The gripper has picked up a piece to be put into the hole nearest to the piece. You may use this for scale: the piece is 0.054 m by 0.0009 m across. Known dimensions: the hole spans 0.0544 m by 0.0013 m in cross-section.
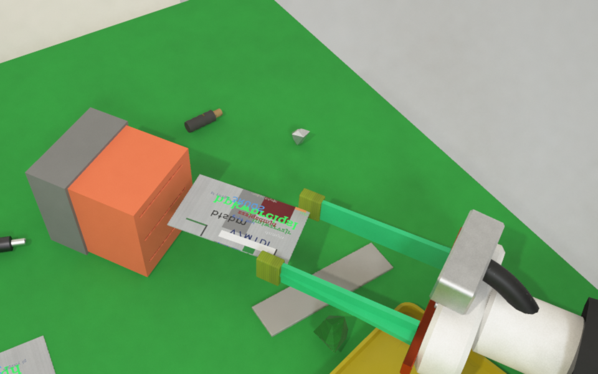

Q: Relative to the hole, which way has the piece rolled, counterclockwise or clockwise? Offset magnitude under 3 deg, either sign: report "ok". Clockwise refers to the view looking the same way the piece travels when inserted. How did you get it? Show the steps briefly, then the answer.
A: Across its tip, its midline runs from [168, 223] to [198, 175]
Matched to the hole, that would run from [168, 225] to [198, 173]
So it's rolled about 6° clockwise
So: Clockwise
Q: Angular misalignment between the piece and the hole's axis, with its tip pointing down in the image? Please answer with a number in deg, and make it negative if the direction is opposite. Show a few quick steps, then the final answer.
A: Tip at [184, 198]
50 mm back along its center line: [250, 221]
If it were straight, that would be at [247, 223]
The difference has a component of 2.9 px up in the image
At about 1.45 px/mm, that's 2.9 / 1.45 = 2.0 mm
Its rear end leans asin(2.0 / 50) = 2° that way, so its tip points down in the image
So: 2
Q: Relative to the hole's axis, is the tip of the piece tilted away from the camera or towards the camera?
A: Towards
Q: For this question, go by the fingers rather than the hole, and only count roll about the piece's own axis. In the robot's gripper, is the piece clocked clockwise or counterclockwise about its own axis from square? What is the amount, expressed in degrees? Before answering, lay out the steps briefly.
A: Across its tip, its midline runs from [168, 223] to [198, 175]
Square in the fingers, that would run from [168, 225] to [198, 173]
So it's rolled about 5° clockwise
So: 5 deg clockwise
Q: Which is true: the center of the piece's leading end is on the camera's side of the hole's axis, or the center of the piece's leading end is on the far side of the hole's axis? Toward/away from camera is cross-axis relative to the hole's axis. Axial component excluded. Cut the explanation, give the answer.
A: Far side
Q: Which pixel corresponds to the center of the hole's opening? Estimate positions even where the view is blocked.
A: [162, 189]
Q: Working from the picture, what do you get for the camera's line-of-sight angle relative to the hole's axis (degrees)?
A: 65
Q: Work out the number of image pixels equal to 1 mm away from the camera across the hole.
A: 0.6
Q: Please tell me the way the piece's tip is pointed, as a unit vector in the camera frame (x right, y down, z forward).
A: [-0.94, -0.32, 0.12]
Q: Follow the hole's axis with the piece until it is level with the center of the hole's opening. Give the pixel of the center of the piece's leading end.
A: [166, 191]
